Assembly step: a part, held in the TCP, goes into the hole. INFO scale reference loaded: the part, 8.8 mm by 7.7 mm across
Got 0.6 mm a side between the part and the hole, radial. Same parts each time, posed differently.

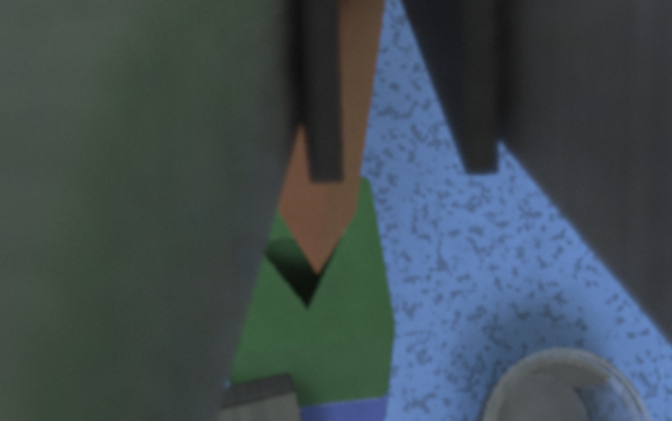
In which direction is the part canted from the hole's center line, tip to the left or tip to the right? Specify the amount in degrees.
3° left

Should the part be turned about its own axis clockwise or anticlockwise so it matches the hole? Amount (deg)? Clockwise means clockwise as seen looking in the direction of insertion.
7° anticlockwise

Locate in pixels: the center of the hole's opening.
[301, 260]

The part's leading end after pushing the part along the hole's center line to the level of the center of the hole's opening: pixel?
[316, 268]

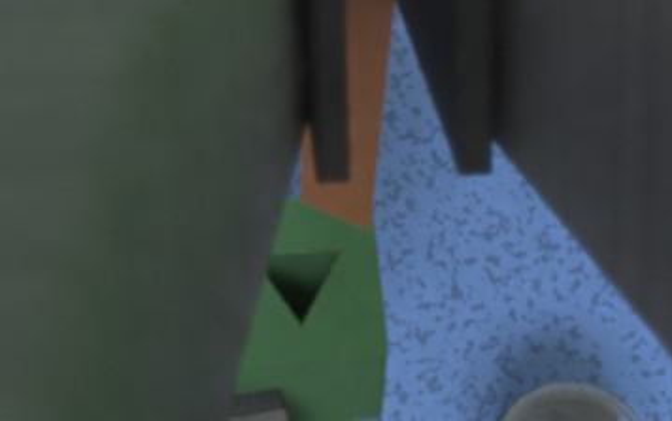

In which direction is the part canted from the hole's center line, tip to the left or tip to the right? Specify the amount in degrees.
1° left

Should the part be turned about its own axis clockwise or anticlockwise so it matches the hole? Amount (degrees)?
31° clockwise

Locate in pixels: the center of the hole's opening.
[298, 275]

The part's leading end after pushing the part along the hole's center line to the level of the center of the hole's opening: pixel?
[342, 239]

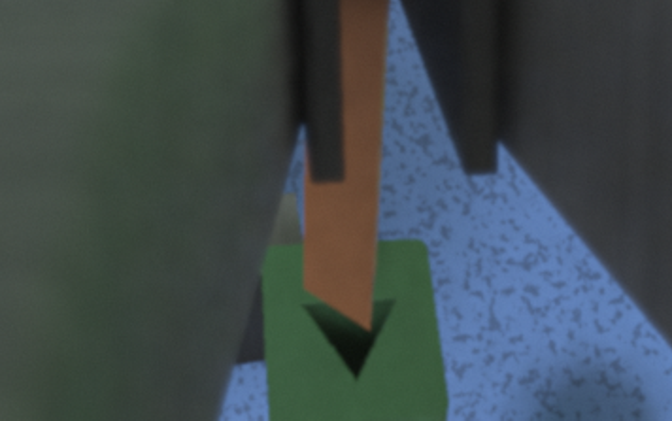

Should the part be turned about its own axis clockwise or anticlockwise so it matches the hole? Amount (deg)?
19° clockwise

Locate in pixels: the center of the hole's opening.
[351, 326]

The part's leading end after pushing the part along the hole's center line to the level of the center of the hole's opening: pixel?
[348, 324]
